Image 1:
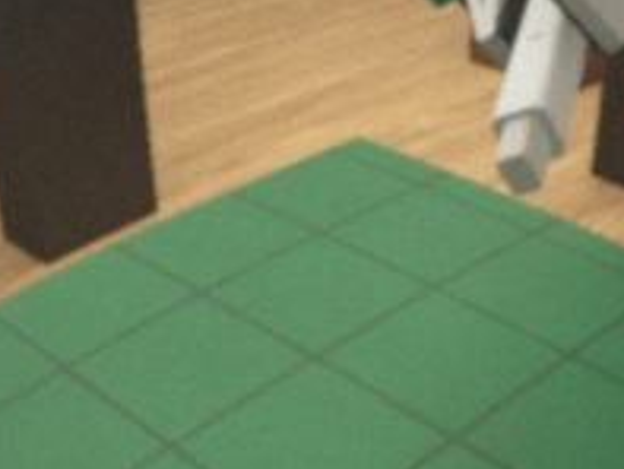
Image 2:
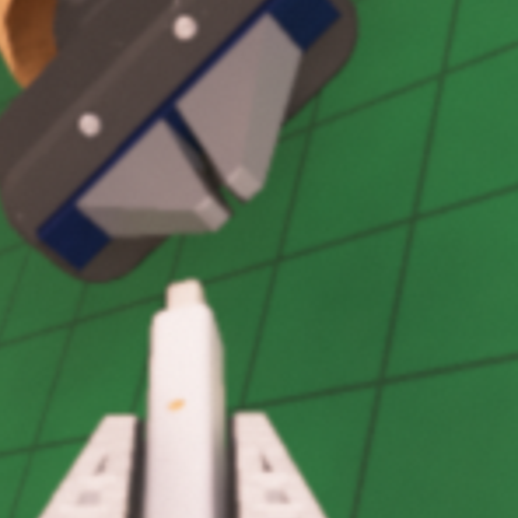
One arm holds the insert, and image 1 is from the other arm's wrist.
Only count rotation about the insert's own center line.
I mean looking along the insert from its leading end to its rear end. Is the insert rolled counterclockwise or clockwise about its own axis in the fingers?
Clockwise
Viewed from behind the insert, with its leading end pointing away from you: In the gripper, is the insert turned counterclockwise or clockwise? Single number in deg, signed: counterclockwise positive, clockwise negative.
15
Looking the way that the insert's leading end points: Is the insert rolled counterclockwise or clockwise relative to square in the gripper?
Counterclockwise
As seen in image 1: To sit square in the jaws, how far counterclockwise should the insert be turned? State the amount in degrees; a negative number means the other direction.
15
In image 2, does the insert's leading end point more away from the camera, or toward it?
Away
